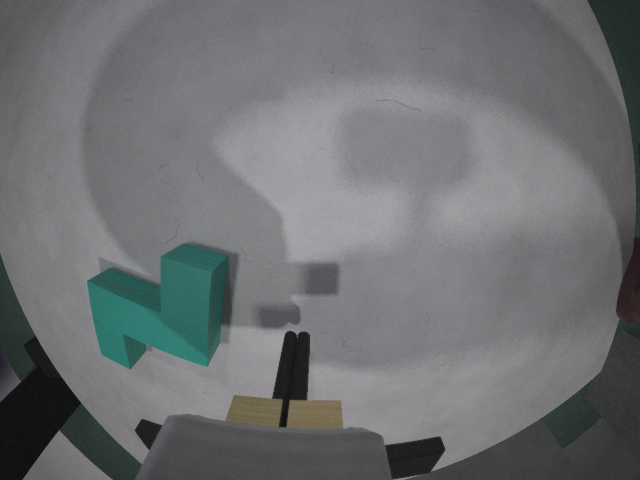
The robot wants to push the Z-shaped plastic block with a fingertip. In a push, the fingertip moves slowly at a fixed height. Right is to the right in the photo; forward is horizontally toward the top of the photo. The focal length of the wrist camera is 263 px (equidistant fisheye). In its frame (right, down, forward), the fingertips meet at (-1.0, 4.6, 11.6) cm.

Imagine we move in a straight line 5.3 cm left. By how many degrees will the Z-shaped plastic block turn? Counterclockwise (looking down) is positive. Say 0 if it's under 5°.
0

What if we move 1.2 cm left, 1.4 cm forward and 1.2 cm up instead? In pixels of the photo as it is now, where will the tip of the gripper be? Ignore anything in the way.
(265, 327)

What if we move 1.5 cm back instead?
(299, 363)
